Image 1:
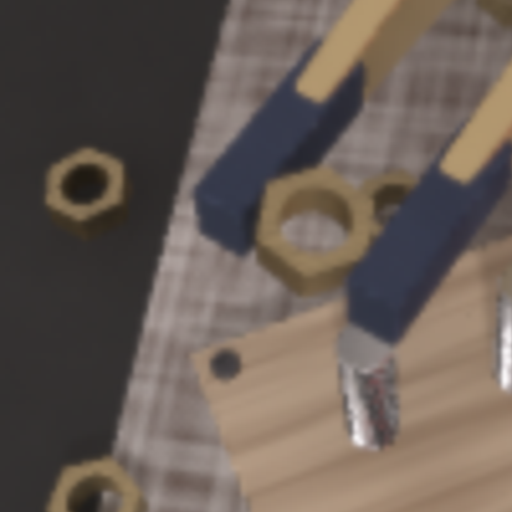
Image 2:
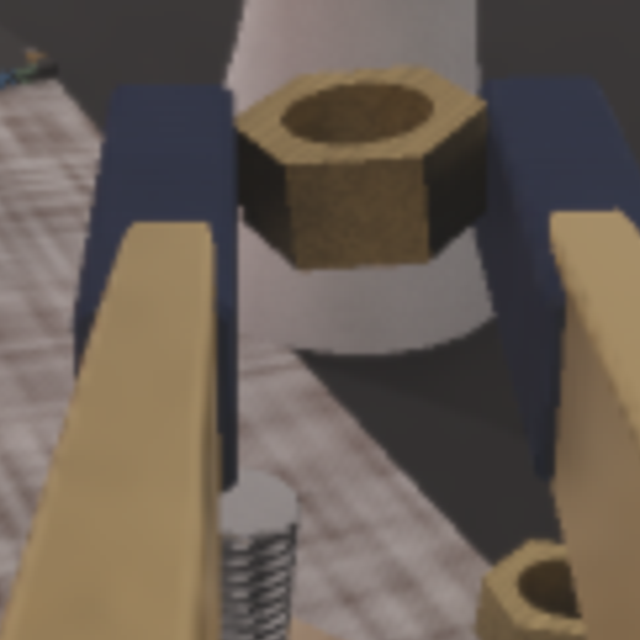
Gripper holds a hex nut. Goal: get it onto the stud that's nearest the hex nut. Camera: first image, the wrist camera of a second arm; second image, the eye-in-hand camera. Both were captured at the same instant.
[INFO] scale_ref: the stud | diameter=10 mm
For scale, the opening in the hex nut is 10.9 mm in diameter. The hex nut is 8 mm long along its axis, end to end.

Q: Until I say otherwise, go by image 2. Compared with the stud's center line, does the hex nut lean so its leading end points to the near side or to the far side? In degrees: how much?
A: far side, 1°
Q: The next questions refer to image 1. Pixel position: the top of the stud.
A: (365, 343)
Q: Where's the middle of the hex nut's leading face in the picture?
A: (312, 245)
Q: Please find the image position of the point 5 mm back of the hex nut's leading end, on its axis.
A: (314, 230)
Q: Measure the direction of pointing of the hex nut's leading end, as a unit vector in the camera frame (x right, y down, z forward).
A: [-0.12, 0.41, 0.91]
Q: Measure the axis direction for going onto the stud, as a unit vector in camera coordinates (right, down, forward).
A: [0.03, 0.49, 0.87]
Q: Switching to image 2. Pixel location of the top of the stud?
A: (239, 499)
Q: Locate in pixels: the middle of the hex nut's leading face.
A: (367, 217)
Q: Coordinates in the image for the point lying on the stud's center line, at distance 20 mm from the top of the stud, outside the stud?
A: (256, 282)
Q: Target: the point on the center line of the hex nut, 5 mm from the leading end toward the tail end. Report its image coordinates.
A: (361, 156)
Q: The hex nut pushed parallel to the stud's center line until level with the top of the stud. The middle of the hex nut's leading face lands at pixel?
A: (338, 499)
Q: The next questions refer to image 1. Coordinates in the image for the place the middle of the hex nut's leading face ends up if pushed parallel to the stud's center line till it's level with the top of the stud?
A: (324, 324)
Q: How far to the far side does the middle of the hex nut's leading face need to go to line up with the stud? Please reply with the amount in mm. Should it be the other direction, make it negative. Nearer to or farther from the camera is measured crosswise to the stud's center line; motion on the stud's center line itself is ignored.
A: -4.5
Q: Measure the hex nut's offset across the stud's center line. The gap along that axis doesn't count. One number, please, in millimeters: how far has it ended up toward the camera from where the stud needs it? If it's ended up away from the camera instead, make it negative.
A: -4.5 mm
